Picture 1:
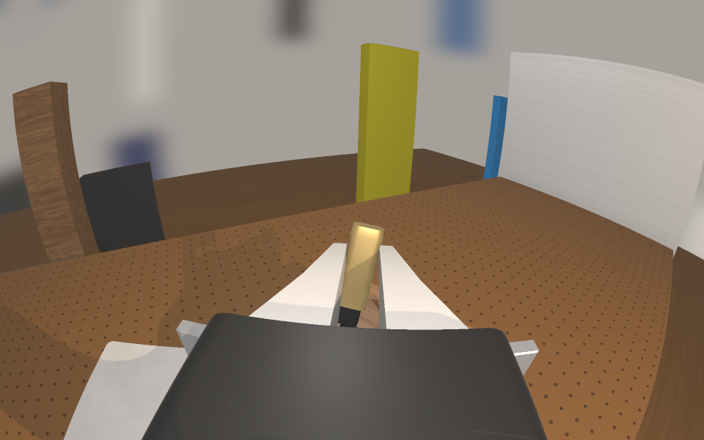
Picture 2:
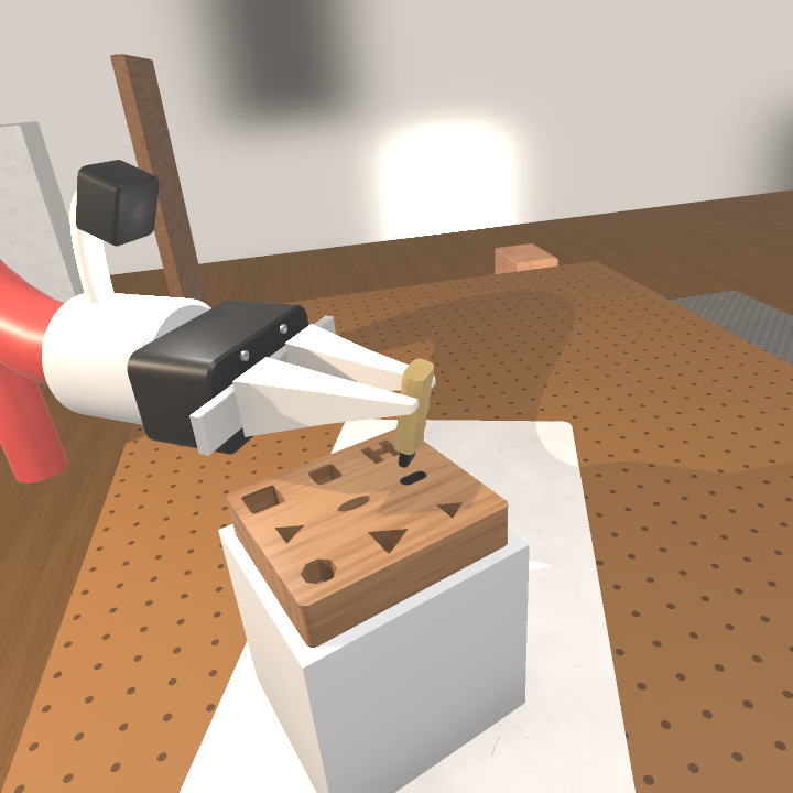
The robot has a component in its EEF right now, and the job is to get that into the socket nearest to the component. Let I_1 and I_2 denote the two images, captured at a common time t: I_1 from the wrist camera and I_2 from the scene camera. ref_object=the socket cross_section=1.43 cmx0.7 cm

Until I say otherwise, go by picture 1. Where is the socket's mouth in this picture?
(350, 328)
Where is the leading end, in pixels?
(346, 322)
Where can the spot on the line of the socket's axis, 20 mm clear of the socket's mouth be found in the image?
(351, 304)
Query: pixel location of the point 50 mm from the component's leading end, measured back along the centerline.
(365, 240)
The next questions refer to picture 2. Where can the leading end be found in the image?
(406, 459)
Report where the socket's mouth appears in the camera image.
(413, 477)
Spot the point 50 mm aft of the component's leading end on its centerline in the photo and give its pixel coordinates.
(417, 383)
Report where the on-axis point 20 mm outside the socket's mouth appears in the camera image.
(410, 443)
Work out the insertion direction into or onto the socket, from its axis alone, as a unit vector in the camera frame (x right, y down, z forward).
[0.08, 0.88, 0.46]
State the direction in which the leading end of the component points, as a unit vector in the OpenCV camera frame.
[-0.08, 0.75, 0.66]
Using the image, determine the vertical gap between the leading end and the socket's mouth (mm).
8.7 mm
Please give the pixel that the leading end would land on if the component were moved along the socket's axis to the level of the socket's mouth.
(407, 474)
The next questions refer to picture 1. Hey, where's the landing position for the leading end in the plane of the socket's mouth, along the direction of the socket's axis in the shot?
(346, 333)
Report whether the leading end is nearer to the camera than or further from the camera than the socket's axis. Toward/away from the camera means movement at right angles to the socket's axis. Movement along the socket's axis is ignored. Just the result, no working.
nearer
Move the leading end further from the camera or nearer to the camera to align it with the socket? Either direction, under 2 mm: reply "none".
further
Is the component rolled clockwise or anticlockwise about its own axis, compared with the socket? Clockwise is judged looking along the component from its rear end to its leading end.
anticlockwise
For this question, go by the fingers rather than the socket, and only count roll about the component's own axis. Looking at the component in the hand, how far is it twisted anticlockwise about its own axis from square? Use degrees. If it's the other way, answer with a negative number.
-3
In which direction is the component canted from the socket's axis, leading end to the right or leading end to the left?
left
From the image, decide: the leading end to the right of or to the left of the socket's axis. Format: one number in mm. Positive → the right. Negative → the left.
-2.5
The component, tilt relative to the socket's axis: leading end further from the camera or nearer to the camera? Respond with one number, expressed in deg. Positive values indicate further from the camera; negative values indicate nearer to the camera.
-13
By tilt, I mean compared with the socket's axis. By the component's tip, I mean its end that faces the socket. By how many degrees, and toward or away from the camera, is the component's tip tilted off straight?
13 degrees, toward the camera.
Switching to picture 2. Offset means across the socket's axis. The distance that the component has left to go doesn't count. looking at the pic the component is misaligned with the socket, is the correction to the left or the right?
to the right
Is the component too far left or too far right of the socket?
left
